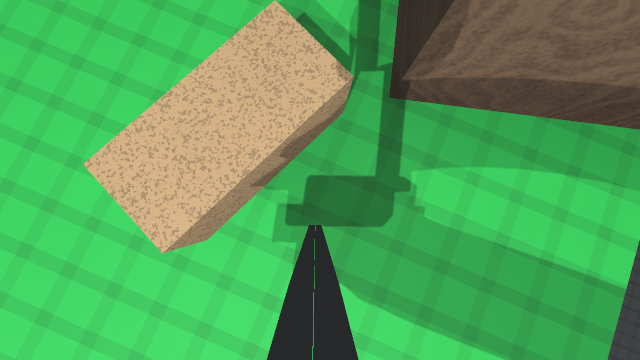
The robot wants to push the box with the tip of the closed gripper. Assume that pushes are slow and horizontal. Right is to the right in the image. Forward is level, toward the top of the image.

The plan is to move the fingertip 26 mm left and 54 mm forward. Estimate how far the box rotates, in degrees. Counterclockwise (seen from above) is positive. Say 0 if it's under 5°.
16
